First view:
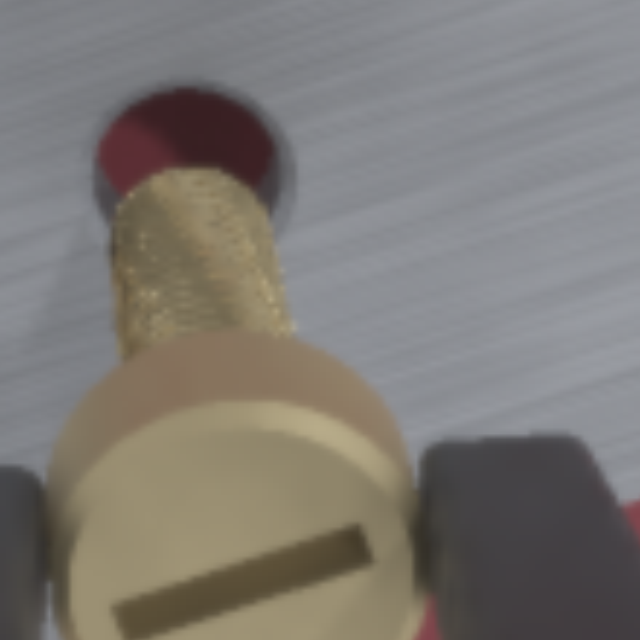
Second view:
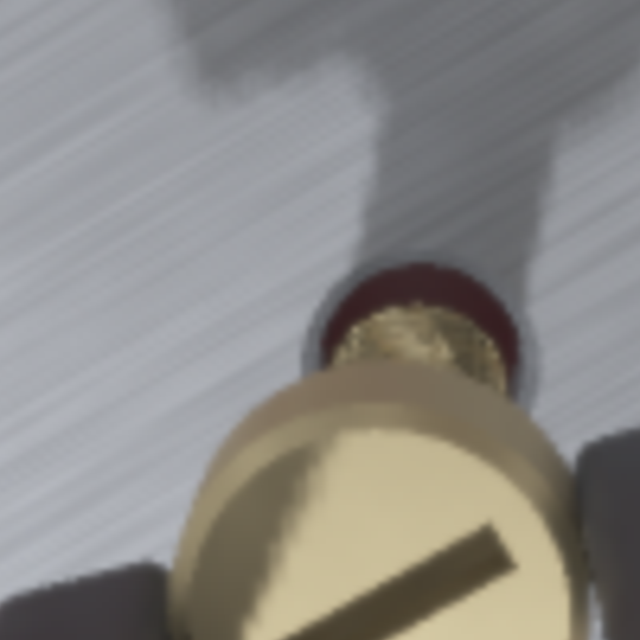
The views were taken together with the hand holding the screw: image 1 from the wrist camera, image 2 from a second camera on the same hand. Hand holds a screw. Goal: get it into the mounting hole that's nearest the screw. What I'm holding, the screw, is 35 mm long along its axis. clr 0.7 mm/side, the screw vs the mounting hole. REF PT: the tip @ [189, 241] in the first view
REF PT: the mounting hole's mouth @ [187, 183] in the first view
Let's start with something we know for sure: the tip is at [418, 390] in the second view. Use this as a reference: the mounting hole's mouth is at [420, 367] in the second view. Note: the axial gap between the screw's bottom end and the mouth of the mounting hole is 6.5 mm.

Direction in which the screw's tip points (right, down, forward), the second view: [0.02, -0.24, 0.97]

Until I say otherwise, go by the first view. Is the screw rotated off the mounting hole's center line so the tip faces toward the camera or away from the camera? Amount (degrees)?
0°
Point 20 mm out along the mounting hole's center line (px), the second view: [421, 472]
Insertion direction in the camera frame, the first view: [-0.05, -0.43, 0.90]

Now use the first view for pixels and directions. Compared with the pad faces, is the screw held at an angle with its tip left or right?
Left
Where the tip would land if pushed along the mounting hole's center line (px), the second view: [418, 359]
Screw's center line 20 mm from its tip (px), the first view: [217, 421]
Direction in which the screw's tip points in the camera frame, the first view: [-0.09, -0.42, 0.90]
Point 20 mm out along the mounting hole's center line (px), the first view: [194, 351]

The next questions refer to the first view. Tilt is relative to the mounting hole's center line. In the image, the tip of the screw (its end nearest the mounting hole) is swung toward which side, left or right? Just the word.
left
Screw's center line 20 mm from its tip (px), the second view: [398, 507]
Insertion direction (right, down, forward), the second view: [-0.02, -0.23, 0.97]
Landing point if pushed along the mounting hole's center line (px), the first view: [187, 190]

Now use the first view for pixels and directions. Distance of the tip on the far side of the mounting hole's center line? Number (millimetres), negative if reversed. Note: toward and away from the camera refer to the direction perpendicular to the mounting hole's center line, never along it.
0.4
